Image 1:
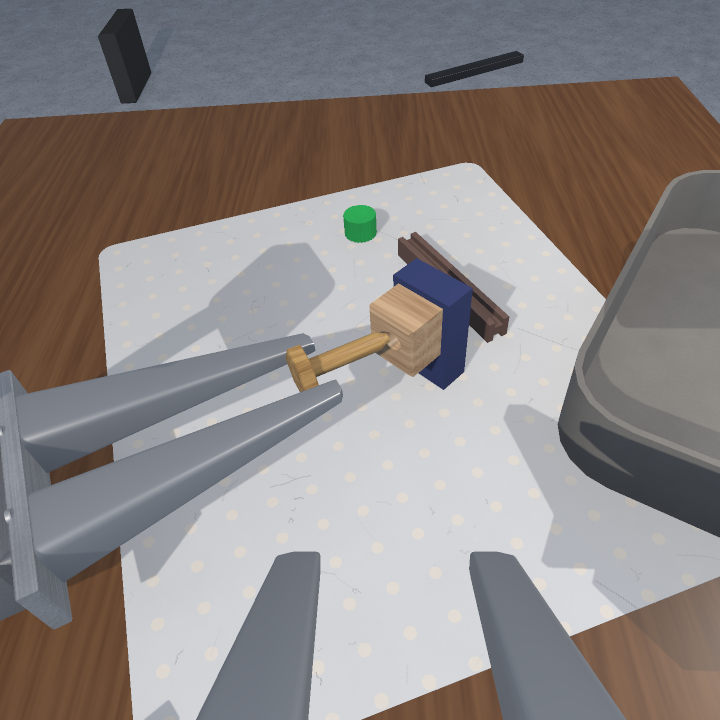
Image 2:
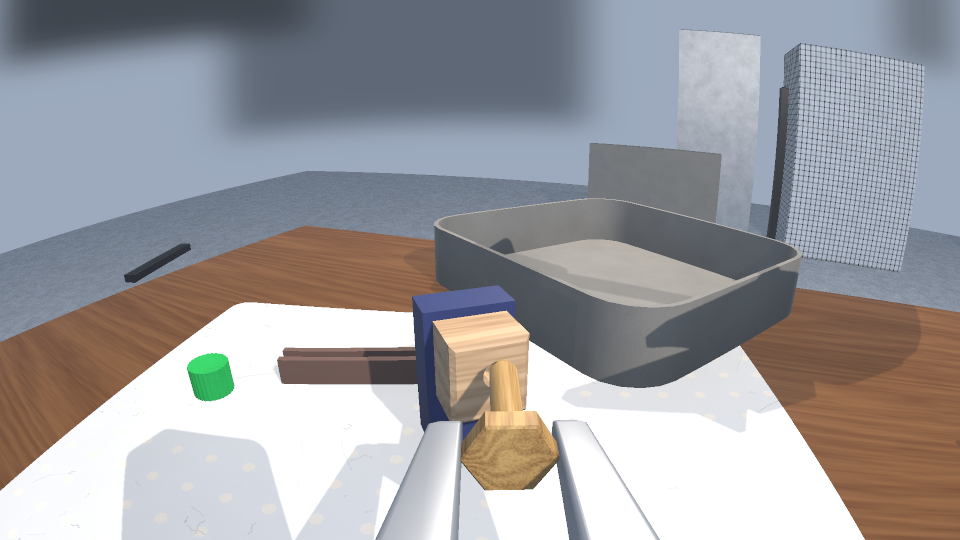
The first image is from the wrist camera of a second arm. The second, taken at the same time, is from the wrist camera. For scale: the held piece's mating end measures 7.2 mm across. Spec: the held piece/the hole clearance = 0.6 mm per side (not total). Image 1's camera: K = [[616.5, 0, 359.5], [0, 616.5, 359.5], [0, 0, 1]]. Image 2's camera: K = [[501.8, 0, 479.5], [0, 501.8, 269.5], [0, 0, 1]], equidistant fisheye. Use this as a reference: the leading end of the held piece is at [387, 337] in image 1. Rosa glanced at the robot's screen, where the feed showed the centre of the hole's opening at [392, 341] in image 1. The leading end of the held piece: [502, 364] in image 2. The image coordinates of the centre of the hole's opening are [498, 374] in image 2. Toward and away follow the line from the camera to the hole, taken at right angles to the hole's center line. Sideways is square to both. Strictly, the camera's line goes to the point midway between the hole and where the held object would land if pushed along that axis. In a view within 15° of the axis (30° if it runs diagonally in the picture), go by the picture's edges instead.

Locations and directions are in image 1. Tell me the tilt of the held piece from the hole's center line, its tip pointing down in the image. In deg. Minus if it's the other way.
15
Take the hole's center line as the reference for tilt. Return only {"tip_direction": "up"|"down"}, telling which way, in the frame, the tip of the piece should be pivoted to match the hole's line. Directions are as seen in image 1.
{"tip_direction": "up"}
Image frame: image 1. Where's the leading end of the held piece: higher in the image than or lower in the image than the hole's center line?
Higher
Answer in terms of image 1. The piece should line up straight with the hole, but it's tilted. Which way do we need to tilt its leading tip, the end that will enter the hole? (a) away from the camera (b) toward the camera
a
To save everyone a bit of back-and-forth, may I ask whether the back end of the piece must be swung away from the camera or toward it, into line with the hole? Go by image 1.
Toward
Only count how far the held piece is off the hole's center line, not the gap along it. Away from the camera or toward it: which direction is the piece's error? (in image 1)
Toward the camera.
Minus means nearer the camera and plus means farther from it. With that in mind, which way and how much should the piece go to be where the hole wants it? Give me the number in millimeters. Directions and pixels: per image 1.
+3.9 mm
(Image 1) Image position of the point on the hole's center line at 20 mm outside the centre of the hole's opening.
[355, 370]
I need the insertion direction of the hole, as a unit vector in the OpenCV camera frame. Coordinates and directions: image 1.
[0.70, -0.55, 0.45]
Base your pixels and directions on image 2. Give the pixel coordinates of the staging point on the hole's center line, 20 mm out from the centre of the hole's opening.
[528, 414]
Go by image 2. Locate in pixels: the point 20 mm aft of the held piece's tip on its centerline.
[506, 410]
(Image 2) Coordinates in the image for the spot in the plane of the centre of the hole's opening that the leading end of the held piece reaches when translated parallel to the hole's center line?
[498, 359]
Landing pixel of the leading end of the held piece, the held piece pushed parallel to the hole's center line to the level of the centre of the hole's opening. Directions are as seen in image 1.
[392, 333]
